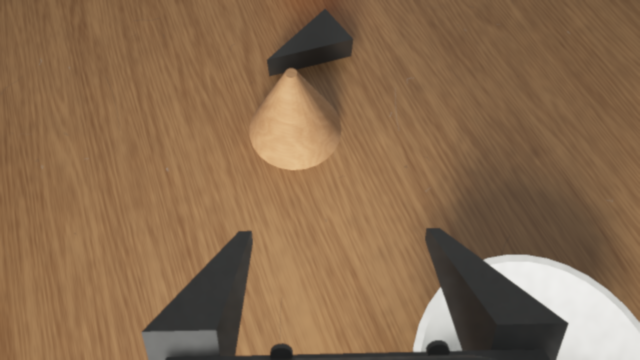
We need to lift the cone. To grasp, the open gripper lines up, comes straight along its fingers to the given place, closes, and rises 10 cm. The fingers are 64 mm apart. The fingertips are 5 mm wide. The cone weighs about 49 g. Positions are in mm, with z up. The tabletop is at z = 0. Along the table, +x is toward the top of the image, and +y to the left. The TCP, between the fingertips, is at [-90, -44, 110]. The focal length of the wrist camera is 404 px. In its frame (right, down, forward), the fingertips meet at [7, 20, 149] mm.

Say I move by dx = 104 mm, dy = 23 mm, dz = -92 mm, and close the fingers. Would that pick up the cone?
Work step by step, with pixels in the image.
Open fingertips: [248, 127] and [342, 126]
Their height above the table: 18 mm
Way in: clear.
The fingers overlap it by 14 mm from their tips.
They meet a corner or a slope.
That's too steep for friction to hold.
Answer: No

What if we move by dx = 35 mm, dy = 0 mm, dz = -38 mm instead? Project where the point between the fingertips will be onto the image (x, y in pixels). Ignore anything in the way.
[333, 188]

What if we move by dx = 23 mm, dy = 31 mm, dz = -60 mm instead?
[274, 224]

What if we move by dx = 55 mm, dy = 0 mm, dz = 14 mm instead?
[338, 90]

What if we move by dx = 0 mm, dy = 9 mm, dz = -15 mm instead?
[316, 245]
